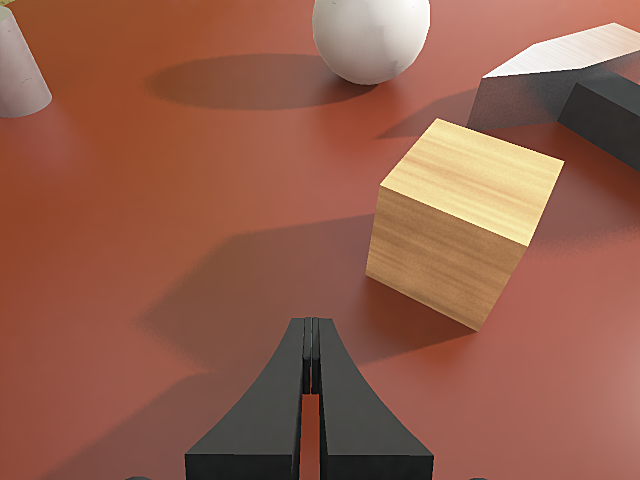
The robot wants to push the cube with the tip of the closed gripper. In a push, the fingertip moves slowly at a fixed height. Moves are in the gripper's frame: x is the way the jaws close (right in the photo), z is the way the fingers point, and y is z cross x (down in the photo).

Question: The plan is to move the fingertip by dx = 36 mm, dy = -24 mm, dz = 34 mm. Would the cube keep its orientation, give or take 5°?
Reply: No
